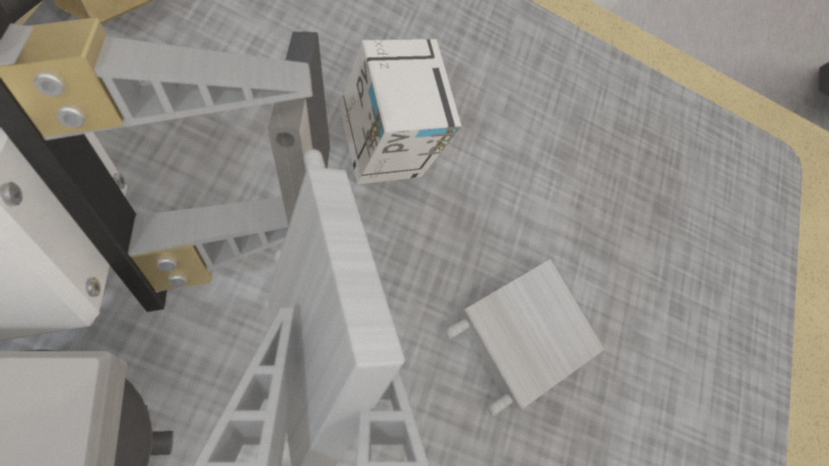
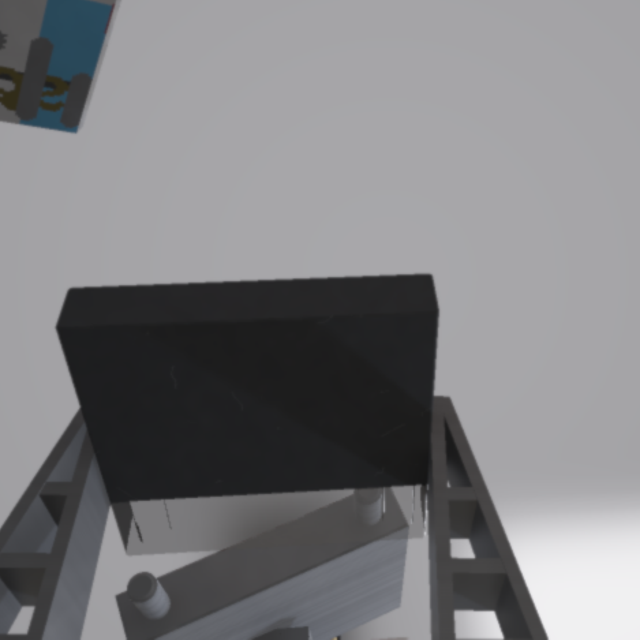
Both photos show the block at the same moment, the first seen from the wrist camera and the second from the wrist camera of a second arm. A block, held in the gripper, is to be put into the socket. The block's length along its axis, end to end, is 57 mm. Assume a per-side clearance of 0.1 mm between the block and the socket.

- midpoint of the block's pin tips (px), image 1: x=295, y=207
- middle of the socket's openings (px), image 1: x=295, y=192
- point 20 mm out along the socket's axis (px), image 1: x=283, y=257
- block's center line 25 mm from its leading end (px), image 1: x=312, y=287
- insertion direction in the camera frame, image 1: [-0.01, -0.76, 0.65]
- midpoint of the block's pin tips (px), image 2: x=258, y=535
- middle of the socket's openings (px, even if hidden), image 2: x=277, y=525
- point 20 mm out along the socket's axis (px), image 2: x=286, y=603
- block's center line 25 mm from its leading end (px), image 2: x=274, y=587
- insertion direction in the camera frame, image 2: [0.01, -0.78, -0.63]
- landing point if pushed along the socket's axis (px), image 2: x=257, y=525
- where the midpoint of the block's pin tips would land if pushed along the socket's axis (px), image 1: x=297, y=200
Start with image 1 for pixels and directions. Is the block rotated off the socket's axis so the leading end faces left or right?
left
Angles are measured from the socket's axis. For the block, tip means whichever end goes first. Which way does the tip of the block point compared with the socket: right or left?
Left
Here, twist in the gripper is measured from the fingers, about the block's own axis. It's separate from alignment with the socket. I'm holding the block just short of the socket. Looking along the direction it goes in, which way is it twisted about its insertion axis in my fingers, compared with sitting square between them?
Clockwise
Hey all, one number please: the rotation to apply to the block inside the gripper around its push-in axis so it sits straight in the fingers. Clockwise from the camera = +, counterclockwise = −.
-20°
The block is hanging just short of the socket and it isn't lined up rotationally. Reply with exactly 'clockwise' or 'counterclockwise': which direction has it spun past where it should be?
clockwise
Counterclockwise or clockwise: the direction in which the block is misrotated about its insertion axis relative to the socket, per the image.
clockwise
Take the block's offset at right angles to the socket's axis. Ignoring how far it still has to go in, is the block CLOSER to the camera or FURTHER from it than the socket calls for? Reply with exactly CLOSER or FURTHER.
FURTHER
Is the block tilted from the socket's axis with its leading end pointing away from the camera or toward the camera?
away
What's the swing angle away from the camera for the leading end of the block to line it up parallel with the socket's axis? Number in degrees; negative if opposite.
-5
